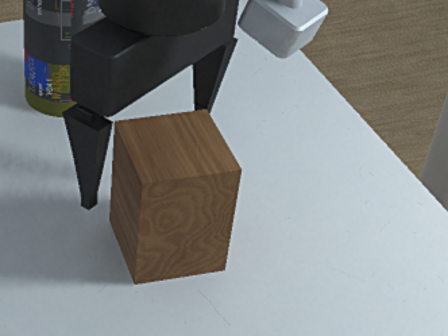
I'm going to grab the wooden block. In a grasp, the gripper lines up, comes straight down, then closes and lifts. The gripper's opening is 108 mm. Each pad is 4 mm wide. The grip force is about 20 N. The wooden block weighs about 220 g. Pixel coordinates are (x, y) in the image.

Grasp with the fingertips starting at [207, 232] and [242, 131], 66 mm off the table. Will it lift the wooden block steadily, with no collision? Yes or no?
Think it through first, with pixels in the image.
Way in: clear.
The fingers overlap it by 21 mm from their tips.
They meet a corner or a slope.
That's too steep for friction to hold.
Answer: No
